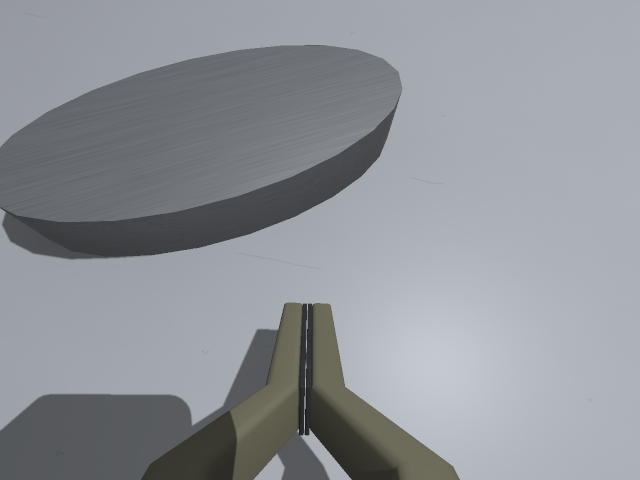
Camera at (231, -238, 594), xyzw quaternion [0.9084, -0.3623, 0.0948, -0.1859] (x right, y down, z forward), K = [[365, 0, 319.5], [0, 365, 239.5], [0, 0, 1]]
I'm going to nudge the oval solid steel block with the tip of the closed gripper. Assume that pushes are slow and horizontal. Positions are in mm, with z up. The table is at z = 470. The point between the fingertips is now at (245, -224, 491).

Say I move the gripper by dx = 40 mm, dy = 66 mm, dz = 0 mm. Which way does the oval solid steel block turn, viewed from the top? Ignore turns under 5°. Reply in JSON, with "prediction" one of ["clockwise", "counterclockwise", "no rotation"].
{"prediction": "counterclockwise"}

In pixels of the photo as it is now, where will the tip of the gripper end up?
(262, 113)

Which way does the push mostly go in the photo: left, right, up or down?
up
